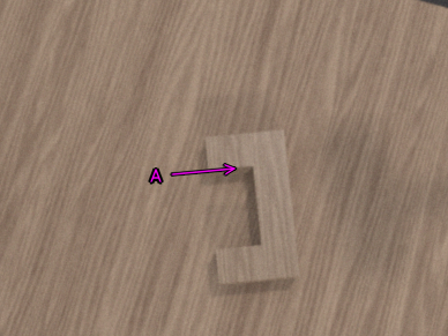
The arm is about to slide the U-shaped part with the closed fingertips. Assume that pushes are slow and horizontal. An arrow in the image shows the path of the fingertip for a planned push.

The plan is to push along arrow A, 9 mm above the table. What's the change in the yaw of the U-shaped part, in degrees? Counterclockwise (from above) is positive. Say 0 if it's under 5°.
-21

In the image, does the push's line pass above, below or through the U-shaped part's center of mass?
Above it

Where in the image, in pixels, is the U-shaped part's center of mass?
[258, 207]

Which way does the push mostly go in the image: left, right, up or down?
right
